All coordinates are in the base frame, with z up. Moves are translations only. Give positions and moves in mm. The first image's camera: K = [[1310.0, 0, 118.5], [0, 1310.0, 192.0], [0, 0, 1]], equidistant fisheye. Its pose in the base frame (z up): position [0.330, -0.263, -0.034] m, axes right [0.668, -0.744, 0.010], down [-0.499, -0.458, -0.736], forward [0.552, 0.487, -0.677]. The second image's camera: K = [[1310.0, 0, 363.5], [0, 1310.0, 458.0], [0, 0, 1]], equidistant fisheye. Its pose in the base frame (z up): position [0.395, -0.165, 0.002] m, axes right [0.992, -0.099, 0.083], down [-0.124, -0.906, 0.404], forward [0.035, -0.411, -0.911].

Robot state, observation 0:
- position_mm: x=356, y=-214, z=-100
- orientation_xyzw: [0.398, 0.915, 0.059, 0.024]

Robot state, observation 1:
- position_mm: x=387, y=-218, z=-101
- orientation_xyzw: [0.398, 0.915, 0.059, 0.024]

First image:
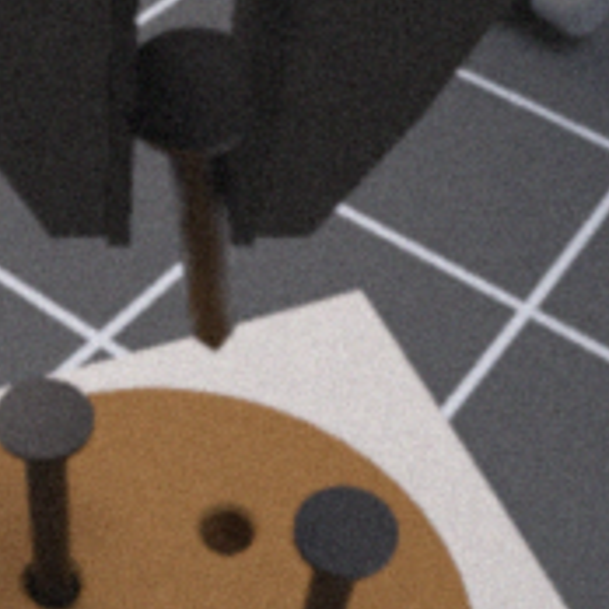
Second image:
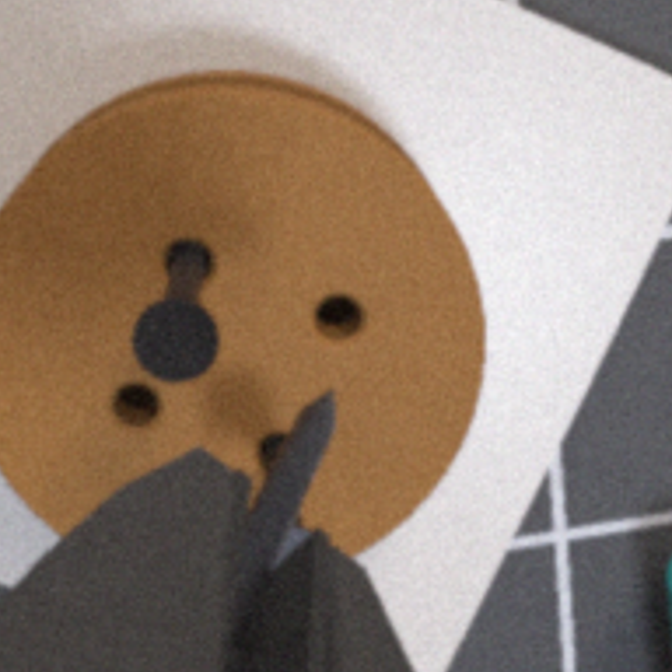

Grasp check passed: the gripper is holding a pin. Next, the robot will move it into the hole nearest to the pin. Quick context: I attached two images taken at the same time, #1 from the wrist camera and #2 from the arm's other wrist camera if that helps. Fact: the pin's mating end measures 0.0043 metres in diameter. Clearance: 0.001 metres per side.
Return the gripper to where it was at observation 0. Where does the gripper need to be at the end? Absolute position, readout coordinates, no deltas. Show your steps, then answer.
Now at x=387, y=-218, z=-101
Move by x=-31, y=4, z=1
x: 387 - 31 = 356
y: -218 + 4 = -214
z: -101 + 1 = -100
=> x=356, y=-214, z=-100
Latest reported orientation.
[0.398, 0.915, 0.059, 0.024]
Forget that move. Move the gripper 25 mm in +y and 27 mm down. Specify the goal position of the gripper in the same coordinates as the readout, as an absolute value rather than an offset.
x=387, y=-193, z=-128
